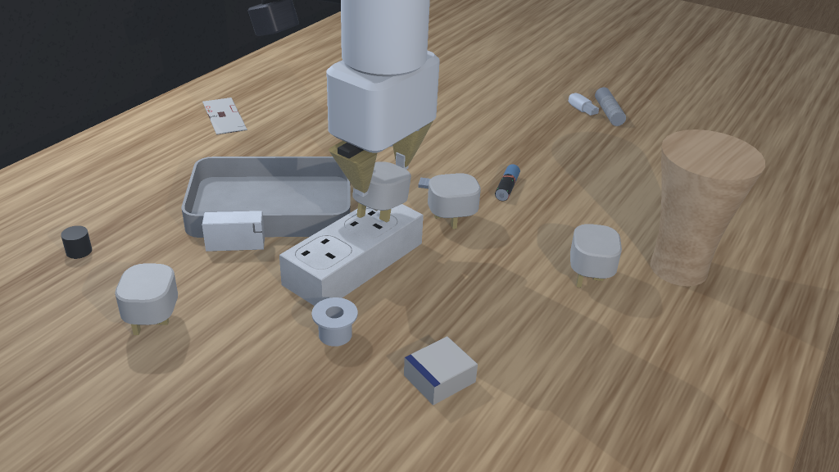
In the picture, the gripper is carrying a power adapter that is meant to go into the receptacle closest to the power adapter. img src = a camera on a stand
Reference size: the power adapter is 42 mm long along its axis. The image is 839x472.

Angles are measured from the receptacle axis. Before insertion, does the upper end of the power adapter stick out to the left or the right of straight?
right

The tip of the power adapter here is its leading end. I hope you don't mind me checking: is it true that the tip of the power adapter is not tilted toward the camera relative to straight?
No

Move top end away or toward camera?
toward

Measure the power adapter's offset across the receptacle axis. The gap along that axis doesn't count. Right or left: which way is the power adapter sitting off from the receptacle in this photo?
right

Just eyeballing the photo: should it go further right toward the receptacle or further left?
It should go further left.

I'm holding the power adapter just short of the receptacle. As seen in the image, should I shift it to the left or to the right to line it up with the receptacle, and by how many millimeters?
To the left, 5.4 mm
